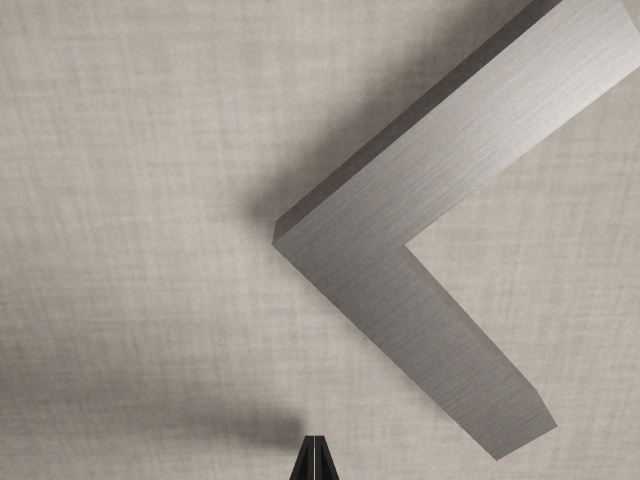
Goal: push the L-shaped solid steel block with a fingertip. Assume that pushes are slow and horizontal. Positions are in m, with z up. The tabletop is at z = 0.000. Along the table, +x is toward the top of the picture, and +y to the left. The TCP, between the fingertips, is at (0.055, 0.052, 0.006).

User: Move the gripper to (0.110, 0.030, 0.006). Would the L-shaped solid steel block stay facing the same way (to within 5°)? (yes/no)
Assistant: yes
